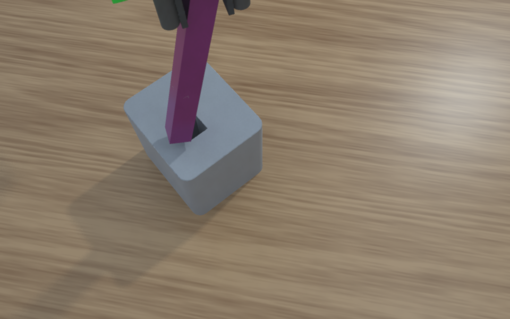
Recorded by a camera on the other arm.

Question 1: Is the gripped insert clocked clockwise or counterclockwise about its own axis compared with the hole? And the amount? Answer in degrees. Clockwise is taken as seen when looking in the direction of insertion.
clockwise, 22 deg
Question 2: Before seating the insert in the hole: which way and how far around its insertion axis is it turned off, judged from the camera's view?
clockwise 22°
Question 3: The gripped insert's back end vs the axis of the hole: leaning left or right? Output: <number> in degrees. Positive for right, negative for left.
17
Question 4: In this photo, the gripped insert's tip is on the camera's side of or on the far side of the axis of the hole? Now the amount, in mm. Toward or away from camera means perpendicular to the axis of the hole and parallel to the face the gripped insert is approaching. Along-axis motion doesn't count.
camera's side, 4 mm
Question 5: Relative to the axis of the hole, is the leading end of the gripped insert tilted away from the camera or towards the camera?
towards
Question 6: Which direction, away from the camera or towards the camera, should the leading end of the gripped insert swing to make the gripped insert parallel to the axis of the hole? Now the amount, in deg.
away, 7 deg
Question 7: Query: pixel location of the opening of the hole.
(192, 127)
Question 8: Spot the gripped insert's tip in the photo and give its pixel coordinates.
(177, 134)
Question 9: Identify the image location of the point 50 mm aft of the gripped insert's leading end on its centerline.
(191, 48)
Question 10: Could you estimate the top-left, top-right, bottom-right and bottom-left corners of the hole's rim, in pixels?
(176, 125), (194, 113), (207, 128), (189, 140)
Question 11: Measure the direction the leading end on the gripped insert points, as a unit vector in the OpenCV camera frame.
[-0.22, 0.58, 0.78]
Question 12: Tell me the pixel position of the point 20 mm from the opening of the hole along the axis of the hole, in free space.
(185, 104)
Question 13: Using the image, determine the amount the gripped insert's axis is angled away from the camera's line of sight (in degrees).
39 deg
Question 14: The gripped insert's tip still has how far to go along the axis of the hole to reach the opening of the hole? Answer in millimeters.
4 mm
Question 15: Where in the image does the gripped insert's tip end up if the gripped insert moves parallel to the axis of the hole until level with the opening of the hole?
(179, 138)
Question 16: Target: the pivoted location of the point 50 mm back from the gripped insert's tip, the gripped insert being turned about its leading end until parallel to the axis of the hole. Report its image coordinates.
(154, 68)
